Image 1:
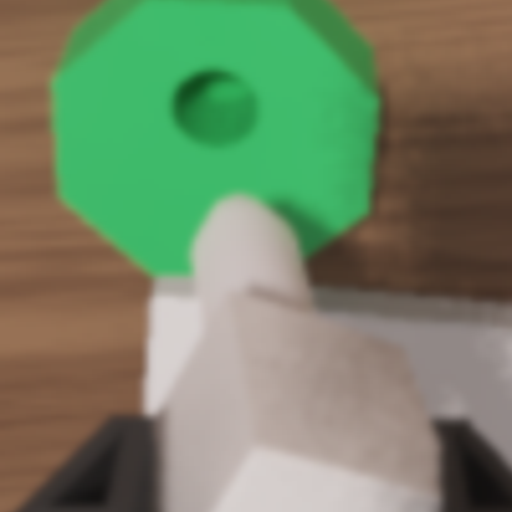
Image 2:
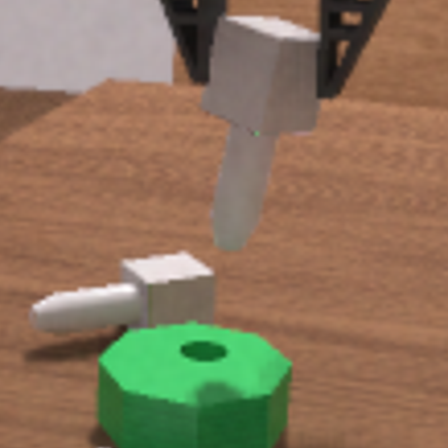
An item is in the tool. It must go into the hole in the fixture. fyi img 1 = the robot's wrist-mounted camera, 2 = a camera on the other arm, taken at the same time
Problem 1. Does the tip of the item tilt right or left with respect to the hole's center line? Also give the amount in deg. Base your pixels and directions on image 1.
Left, 9°

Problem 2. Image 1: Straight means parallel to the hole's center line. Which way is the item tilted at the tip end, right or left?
Left

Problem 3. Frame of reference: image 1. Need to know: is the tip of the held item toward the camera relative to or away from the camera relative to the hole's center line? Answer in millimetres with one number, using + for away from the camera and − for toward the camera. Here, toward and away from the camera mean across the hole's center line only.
-1.0

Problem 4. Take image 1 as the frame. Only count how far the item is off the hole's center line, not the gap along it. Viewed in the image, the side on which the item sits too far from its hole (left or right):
Right

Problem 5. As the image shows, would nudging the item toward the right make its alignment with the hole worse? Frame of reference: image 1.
Yes

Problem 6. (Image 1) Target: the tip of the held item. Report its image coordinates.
x=238, y=219

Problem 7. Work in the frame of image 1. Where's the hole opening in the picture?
x=215, y=109

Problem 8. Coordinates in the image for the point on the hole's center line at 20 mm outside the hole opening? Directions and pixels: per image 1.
x=205, y=173

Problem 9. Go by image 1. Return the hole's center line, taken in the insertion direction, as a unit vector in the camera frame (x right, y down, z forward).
[-0.06, -0.52, 0.85]

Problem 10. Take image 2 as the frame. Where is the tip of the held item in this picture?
x=228, y=245

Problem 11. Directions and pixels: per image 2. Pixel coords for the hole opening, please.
x=203, y=351

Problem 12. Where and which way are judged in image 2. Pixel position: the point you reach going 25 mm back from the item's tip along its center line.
x=247, y=160

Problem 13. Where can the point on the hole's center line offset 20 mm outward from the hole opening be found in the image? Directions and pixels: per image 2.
x=206, y=286

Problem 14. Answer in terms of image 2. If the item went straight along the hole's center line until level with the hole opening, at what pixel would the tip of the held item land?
x=221, y=353

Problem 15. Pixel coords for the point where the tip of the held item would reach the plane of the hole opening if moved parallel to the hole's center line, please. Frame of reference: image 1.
x=249, y=108

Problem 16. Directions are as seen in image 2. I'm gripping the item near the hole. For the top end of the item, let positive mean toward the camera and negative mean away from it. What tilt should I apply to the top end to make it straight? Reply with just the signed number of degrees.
-2
